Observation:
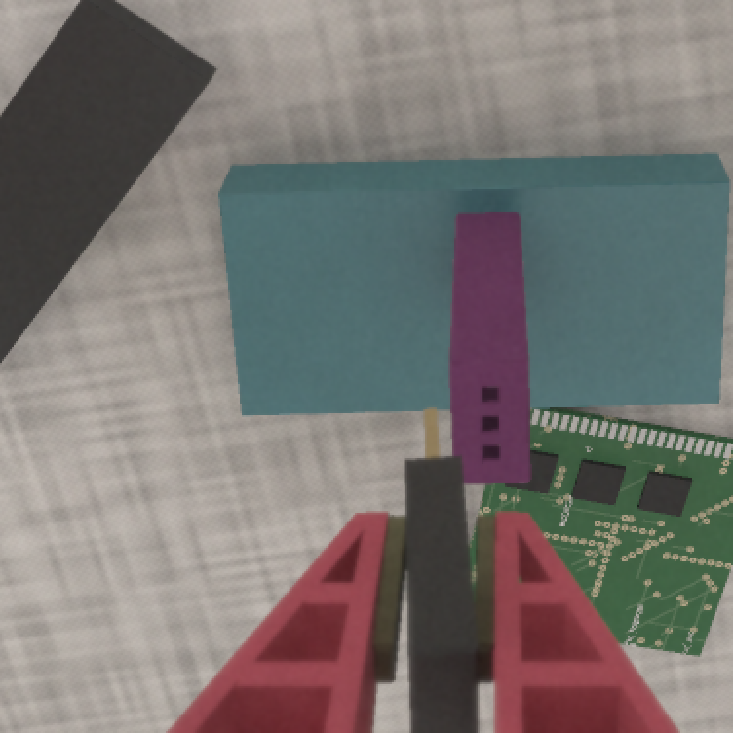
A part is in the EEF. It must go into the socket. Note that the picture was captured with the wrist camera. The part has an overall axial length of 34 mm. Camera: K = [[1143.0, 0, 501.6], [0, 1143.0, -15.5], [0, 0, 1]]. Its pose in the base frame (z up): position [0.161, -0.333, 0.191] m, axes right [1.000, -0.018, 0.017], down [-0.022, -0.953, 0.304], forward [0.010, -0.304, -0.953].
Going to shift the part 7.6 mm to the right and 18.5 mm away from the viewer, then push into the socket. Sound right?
Not yet. Swing the part's back end 4.4 degrees to the left, pivoting on its tip. Then make that move, and slide it straight in.

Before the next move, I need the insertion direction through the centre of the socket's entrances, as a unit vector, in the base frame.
[0.00, 0.00, -1.00]

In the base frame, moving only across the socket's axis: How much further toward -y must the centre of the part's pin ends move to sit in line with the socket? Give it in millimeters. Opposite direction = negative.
18.8

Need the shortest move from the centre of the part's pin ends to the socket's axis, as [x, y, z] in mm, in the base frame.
[6.7, -18.8, 0.0]

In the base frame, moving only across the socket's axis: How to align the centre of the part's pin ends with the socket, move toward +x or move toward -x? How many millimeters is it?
6.7 mm +x

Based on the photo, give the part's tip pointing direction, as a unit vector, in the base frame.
[-0.08, 0.02, -1.00]
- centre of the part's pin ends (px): (431, 450)
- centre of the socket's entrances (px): (490, 424)
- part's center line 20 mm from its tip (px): (438, 589)
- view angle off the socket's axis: 38.7 degrees
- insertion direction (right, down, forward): [-0.02, -0.30, 0.95]
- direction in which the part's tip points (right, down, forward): [-0.09, -0.32, 0.94]
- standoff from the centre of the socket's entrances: 27.6 mm
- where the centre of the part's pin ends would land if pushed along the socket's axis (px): (439, 313)
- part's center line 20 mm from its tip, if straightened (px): (423, 587)
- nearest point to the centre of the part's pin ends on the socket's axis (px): (492, 576)
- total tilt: 4.4 degrees
